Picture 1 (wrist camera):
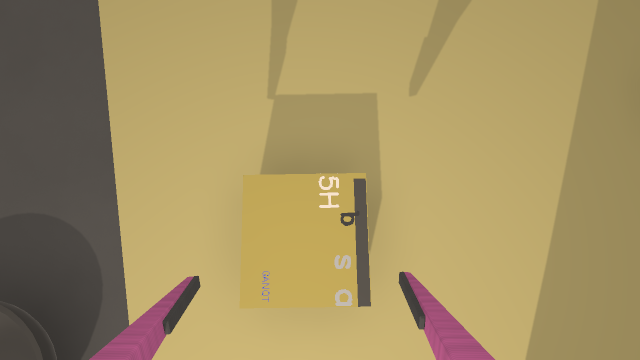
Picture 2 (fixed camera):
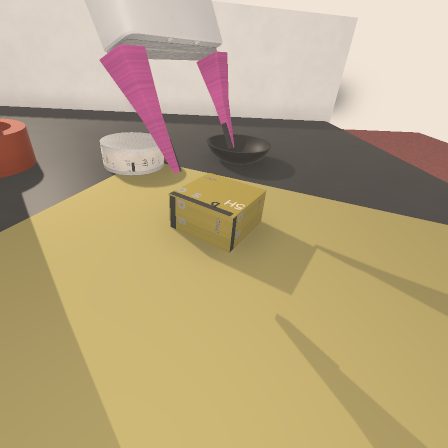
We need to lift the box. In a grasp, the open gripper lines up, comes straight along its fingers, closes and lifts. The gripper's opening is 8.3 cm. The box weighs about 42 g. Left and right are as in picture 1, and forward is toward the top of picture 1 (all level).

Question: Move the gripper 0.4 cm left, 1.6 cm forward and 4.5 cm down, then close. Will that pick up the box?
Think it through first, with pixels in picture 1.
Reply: Open fingertips: [227, 237] and [370, 234]
Their height above the table: 2.1 cm
Way in: clear.
The fingers overlap it by 1.9 cm from their tips.
Width at the pads: 6.6 cm
Once gripped, the pads press on it head-on.
Weight: about 42 g
Center of mass: [306, 236]
The pads can hold that.
Answer: Yes
